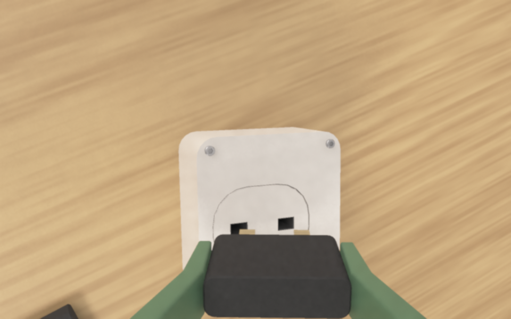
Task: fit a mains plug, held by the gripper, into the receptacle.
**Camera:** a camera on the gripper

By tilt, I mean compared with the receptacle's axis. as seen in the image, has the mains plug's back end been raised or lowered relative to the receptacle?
it's been lowered.

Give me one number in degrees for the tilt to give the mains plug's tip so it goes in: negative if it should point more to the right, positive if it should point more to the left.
+23°

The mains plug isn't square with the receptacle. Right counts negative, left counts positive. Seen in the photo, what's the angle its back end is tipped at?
23°

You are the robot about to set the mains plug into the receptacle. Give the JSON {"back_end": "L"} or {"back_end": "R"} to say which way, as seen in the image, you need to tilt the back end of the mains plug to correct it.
{"back_end": "R"}
